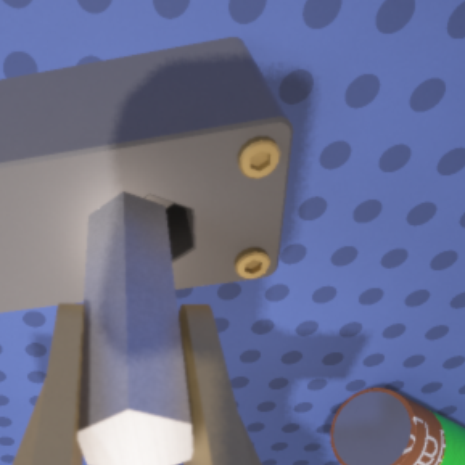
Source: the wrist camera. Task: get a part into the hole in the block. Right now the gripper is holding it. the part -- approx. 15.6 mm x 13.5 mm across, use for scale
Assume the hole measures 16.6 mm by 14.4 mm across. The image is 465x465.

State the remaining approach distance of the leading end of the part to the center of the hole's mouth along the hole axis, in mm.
0.4 mm

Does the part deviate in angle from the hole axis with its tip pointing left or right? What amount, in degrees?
right, 2°

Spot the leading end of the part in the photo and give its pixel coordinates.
[129, 229]

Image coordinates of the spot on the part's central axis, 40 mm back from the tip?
[135, 415]

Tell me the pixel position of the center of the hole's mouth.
[154, 235]

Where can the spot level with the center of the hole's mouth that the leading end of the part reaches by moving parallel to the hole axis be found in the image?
[129, 227]

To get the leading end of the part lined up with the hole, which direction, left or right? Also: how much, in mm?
right, 4.4 mm

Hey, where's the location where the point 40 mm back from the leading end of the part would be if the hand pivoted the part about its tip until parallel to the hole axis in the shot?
[144, 414]

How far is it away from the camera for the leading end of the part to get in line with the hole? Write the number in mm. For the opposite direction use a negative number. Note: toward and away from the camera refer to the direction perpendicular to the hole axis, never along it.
2.4
